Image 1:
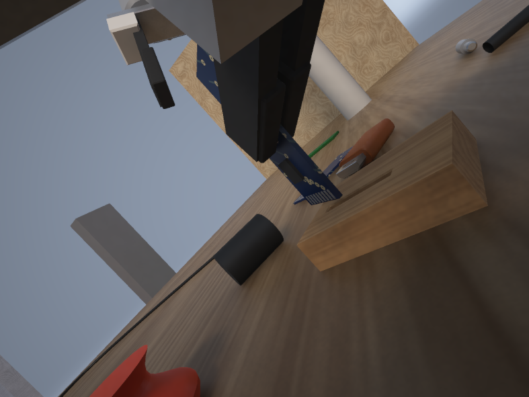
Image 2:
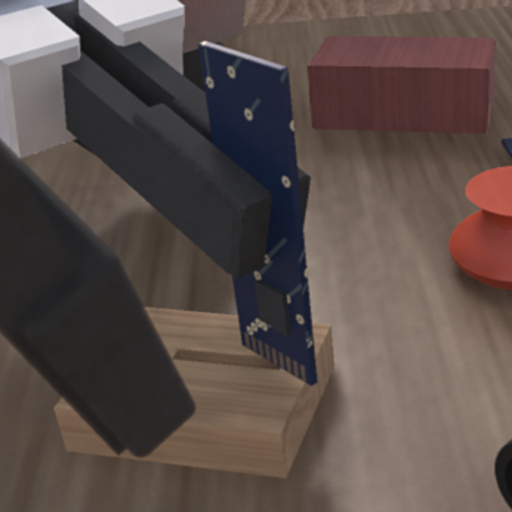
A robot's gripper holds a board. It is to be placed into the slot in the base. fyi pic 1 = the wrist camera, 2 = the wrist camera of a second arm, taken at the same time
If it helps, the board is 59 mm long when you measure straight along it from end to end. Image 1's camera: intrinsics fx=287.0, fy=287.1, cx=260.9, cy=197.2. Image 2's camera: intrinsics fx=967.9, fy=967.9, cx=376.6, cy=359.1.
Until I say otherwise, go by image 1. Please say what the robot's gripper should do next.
Twist the board 32° counterclockwise, as seen from its upper end. Shift the board 8.3 mm right and 8.4 mm towards the camera. Then push it straight in.
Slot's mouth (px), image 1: (356, 192)
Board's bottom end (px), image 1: (325, 201)
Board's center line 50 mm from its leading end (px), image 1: (218, 80)
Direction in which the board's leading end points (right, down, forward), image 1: [0.67, 0.74, 0.06]
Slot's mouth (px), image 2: (227, 357)
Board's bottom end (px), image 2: (278, 363)
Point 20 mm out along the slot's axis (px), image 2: (213, 268)
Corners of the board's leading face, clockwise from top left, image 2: (242, 345), (248, 342), (317, 383), (311, 387)
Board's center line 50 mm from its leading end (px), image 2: (248, 110)
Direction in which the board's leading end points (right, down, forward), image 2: [0.04, 0.81, 0.58]
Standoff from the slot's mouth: 1.8 mm
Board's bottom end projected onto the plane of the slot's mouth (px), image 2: (279, 371)
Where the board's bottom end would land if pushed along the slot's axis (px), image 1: (329, 205)
